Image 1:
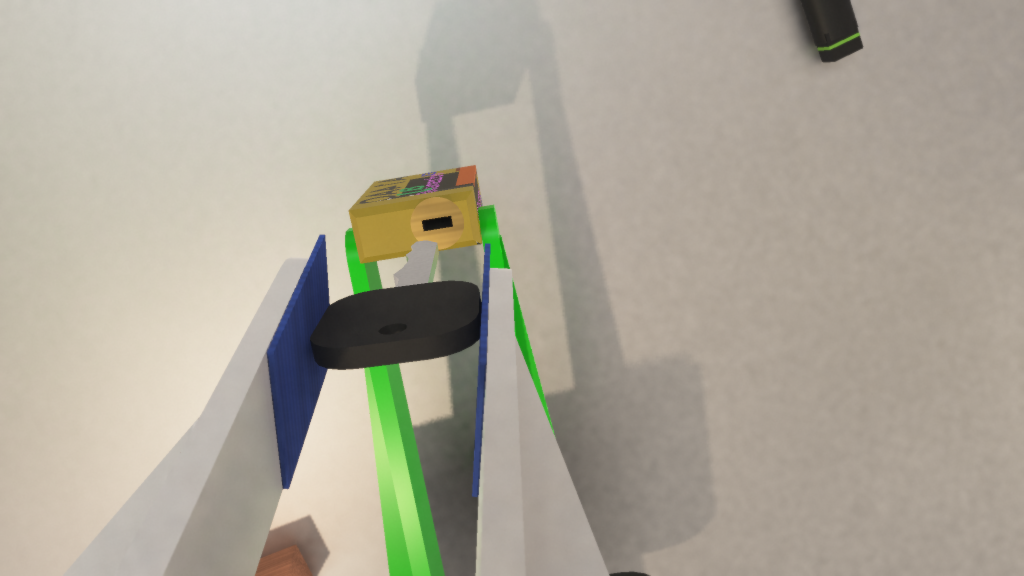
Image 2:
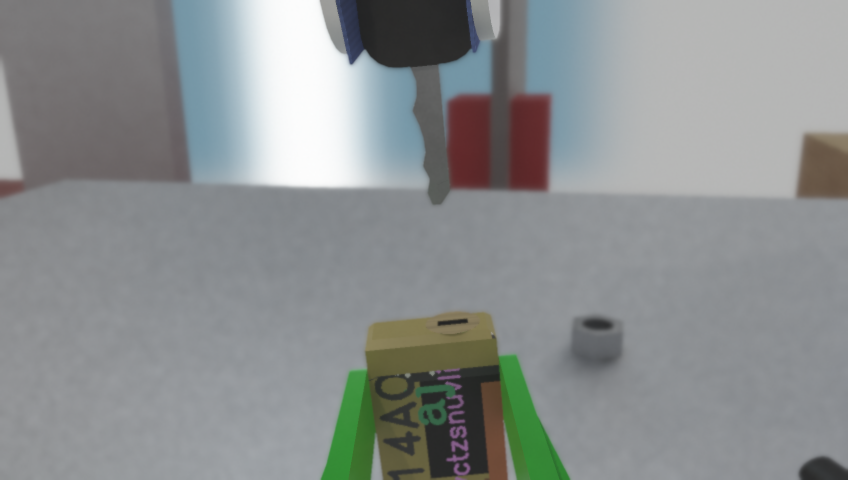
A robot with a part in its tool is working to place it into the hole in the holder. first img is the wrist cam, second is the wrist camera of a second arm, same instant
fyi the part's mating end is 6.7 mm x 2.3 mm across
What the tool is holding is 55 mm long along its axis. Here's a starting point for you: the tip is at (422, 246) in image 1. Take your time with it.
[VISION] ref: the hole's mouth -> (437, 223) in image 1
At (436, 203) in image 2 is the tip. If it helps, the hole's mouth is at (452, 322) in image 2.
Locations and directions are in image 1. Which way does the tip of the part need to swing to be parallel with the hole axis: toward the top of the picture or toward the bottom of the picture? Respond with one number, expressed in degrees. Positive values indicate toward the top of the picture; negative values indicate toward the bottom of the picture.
-1
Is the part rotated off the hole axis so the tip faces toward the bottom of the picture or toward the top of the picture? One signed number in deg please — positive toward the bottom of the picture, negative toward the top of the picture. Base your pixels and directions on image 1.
-1
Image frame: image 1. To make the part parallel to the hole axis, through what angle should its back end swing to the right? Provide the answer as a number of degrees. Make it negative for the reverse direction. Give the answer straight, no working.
0
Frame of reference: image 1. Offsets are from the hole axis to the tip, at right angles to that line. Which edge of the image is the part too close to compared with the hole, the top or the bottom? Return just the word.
top
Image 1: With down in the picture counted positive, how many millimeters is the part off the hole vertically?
-1.4 mm
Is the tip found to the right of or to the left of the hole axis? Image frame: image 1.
Left
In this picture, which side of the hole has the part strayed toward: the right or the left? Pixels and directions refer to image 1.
It has strayed toward the left.
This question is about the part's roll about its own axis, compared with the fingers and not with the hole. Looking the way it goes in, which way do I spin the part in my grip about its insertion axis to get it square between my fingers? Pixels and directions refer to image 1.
Clockwise
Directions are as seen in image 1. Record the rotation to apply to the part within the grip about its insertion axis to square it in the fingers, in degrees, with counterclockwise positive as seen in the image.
-11°
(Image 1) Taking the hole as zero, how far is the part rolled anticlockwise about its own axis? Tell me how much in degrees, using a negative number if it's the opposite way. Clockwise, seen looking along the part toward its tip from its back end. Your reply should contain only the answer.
-2
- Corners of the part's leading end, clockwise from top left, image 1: (416, 241), (426, 240), (428, 251), (418, 252)
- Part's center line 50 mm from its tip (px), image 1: (394, 340)
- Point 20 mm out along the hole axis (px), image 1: (431, 243)
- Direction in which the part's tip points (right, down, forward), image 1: [-0.03, -0.32, 0.95]
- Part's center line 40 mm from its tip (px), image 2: (418, 17)
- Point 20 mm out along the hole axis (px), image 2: (444, 241)
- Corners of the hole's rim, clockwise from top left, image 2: (437, 321), (467, 318), (468, 323), (437, 326)
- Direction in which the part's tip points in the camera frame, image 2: [0.10, 0.94, 0.32]
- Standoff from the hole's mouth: 28.4 mm
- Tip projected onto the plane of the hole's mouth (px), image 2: (448, 319)
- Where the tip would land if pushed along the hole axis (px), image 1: (432, 217)
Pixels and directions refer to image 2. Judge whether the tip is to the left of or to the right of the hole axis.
Left
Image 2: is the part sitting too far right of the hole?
no
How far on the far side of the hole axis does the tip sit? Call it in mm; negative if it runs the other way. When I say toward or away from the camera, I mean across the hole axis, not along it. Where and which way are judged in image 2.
1.6
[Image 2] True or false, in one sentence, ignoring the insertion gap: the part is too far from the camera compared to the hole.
True, it is too far from the camera.
